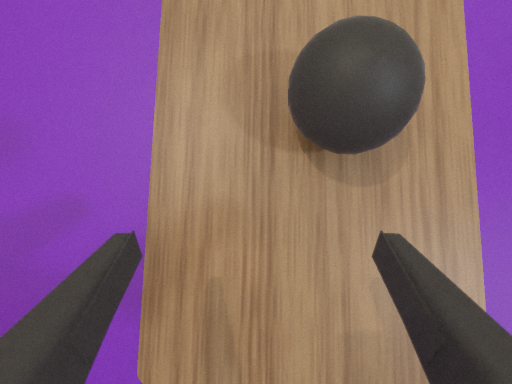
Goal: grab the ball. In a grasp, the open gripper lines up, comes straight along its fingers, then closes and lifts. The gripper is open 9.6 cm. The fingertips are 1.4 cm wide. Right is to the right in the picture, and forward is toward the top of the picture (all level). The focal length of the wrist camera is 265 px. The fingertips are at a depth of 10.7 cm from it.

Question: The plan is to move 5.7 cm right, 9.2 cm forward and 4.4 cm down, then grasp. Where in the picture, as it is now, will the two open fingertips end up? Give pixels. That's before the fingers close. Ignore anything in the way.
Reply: (271, 84) and (429, 84)

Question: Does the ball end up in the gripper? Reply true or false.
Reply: true
